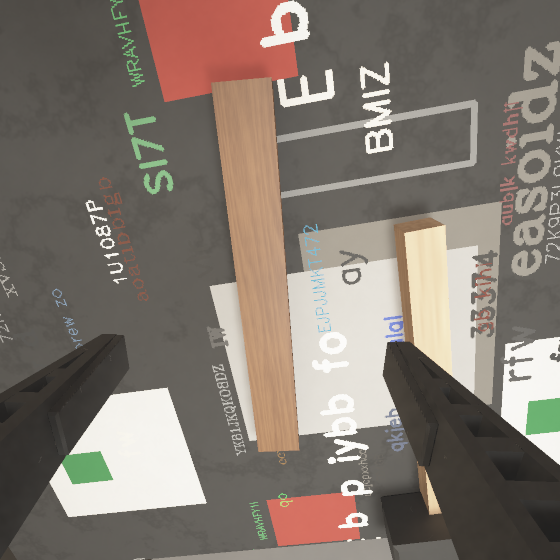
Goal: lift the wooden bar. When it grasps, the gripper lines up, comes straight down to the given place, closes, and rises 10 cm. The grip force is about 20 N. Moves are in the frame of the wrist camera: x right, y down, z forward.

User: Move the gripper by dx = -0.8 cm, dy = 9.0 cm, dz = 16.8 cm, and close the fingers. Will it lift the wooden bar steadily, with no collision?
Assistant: Yes.

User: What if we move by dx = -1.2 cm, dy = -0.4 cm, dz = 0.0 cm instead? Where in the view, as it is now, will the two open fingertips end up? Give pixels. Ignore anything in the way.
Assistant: [85, 337] and [341, 344]

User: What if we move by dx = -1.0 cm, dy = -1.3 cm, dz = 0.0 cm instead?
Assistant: [91, 302] and [347, 309]
